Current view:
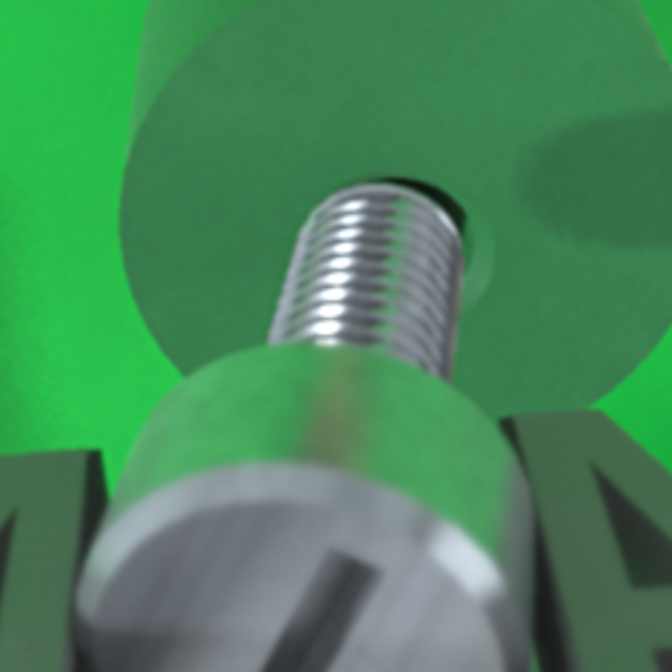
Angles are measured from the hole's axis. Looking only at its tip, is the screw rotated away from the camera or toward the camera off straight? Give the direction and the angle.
Away from the camera, 4°
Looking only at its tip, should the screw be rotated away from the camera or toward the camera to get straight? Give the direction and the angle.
Toward the camera, 4°
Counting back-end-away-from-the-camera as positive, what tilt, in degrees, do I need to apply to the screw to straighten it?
4 degrees
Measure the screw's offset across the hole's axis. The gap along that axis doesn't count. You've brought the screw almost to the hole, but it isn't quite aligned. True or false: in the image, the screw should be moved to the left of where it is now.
False
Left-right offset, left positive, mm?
0.9 mm
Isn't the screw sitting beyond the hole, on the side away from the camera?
No
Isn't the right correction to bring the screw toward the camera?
No
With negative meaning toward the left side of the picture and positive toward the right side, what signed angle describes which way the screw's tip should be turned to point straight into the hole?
-10°
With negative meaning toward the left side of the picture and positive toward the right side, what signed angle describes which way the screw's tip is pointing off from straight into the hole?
+10°
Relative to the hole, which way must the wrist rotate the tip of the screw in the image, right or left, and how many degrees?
Left, 10 degrees
